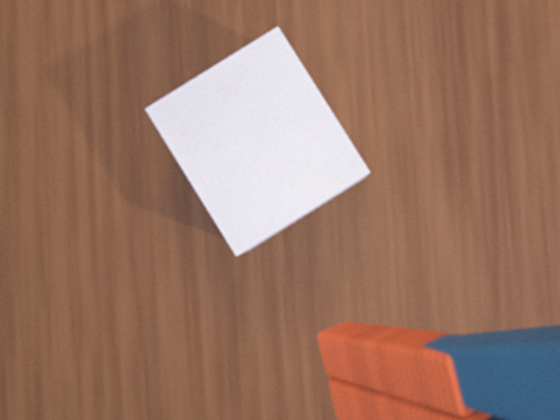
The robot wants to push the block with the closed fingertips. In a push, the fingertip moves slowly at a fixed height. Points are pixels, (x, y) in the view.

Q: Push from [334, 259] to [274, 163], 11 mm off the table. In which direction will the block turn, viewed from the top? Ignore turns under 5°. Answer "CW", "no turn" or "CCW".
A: no turn
